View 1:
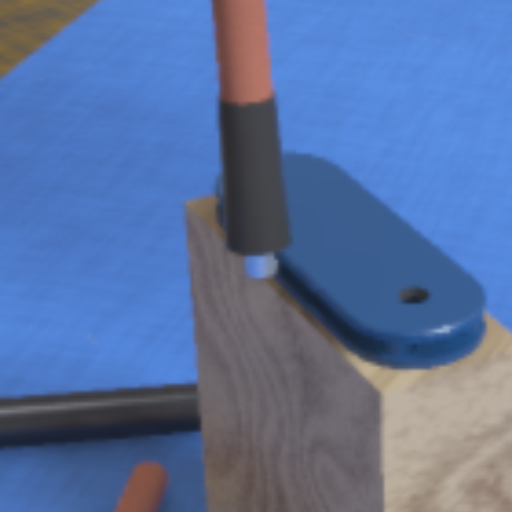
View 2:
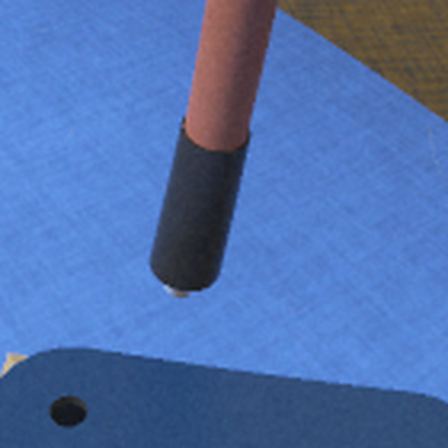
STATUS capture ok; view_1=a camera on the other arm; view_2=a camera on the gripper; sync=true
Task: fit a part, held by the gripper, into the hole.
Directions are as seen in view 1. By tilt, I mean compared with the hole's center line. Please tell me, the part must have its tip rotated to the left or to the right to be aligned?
To the left.

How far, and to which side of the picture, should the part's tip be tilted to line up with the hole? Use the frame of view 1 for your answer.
1.8° to the left

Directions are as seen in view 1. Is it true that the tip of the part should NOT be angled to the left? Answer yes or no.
no

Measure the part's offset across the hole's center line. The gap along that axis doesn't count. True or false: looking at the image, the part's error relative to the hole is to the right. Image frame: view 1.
False

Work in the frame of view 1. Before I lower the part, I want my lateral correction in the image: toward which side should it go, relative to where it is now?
The right.

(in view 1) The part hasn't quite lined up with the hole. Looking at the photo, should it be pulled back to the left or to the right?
It should be pulled back to the right.

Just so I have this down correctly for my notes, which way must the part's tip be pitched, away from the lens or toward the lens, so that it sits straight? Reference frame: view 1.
Away
